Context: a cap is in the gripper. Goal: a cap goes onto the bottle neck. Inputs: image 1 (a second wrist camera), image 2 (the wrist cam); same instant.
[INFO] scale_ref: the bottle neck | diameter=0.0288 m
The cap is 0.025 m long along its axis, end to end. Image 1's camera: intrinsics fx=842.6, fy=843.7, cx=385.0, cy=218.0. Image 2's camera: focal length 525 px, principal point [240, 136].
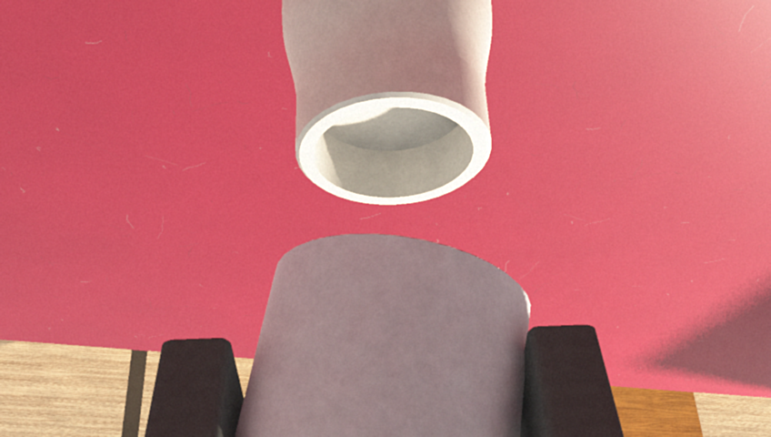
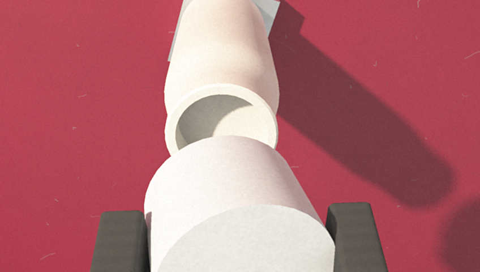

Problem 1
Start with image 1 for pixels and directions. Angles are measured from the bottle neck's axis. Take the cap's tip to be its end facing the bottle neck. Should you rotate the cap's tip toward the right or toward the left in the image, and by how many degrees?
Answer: Toward the left, 11°

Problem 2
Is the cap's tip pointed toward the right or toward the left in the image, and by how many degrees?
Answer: Toward the right, 11°

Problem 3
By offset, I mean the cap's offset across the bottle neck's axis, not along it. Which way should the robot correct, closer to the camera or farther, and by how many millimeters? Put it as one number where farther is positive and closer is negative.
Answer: +3.2 mm
